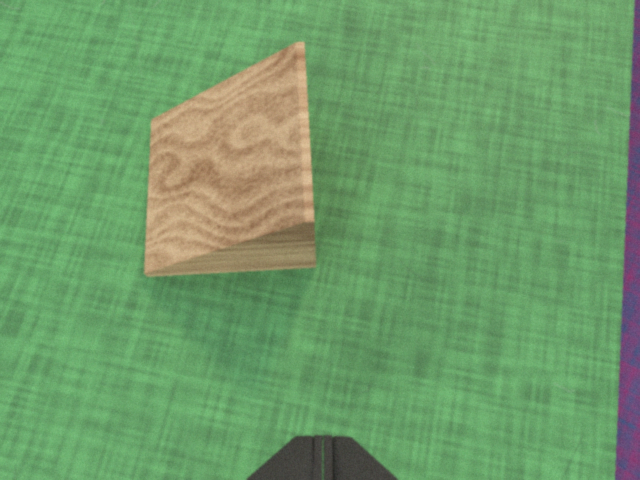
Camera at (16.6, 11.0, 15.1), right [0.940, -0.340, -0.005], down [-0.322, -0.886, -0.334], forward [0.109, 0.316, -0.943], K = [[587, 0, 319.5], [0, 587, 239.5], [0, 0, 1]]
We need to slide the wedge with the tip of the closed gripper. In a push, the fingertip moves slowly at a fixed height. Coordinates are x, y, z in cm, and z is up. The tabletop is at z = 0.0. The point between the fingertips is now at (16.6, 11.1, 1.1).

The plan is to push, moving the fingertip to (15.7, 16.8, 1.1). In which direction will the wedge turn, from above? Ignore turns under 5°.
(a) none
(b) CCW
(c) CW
c
